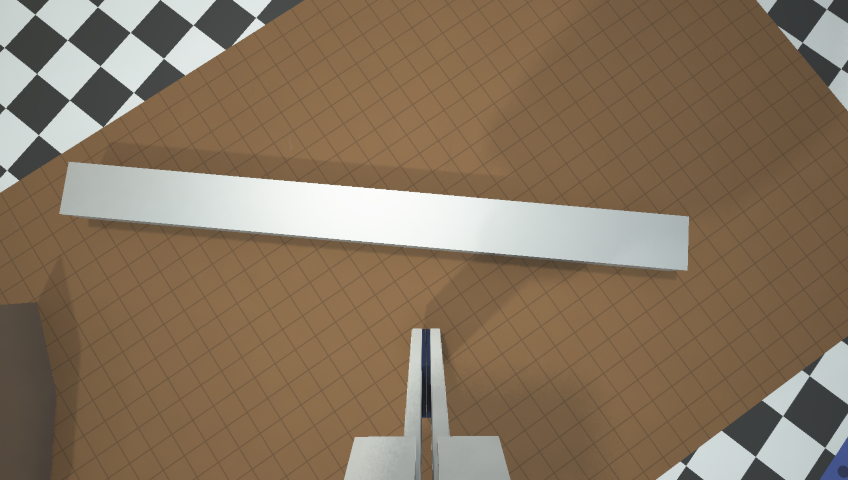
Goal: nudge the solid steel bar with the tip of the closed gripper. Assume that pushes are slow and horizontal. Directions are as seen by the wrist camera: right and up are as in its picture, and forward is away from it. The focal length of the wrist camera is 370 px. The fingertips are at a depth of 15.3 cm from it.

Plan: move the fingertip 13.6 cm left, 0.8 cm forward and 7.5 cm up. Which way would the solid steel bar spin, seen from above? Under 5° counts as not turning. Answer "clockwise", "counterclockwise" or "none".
clockwise
